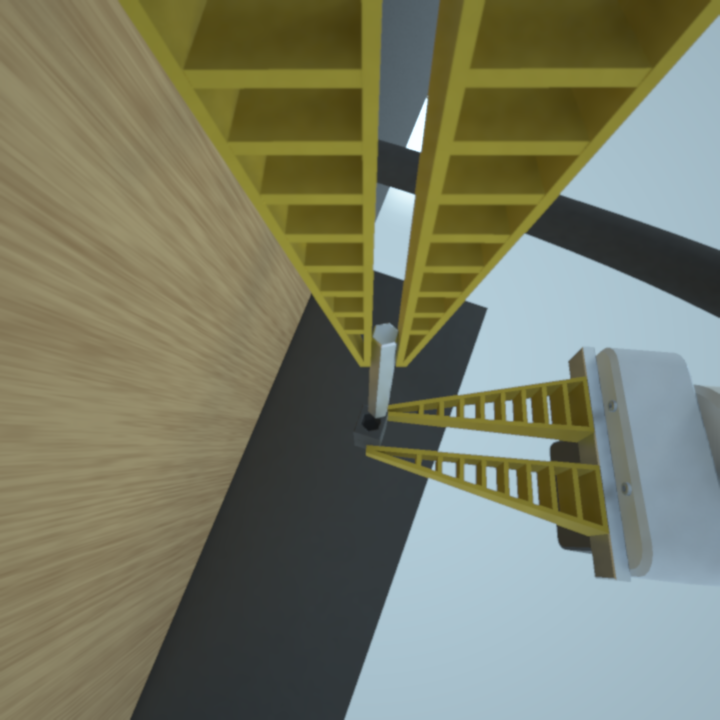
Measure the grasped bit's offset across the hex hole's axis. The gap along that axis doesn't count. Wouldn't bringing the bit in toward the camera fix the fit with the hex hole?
Yes

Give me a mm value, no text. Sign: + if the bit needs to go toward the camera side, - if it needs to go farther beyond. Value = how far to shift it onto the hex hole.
3.0

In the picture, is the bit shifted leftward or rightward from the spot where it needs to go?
It's shifted rightward.

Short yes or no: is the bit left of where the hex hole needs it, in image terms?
No
